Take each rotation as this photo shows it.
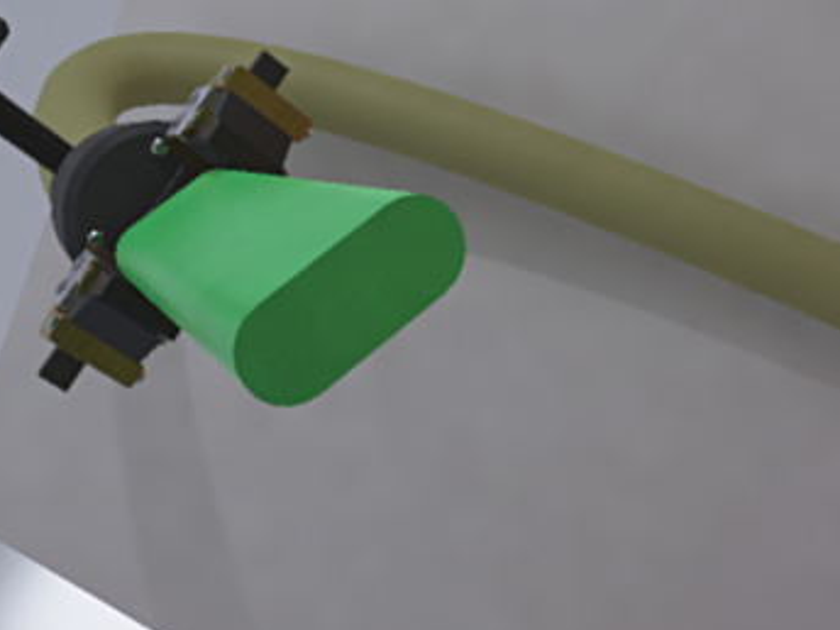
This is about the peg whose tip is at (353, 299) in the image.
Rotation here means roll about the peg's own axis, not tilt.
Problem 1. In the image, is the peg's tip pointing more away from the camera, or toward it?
toward
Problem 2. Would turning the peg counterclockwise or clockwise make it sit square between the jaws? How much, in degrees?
counterclockwise, 19°
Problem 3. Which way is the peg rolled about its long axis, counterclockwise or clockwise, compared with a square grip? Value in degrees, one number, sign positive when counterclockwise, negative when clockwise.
-19
